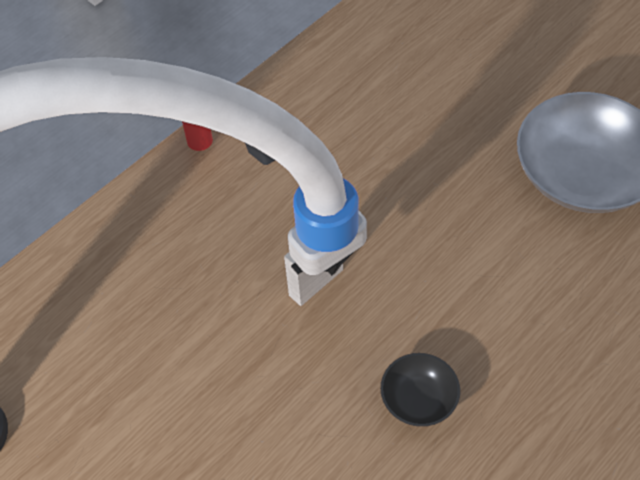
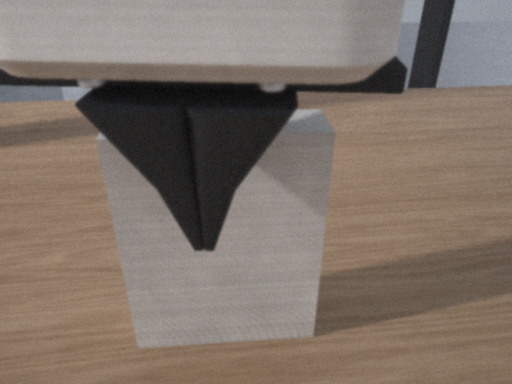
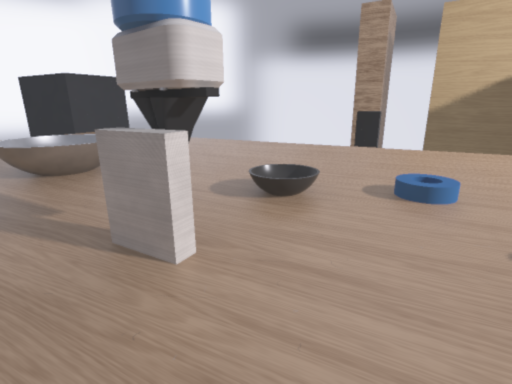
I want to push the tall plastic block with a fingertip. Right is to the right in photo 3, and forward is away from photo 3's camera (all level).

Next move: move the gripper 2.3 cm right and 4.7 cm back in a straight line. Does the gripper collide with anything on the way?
Yes.
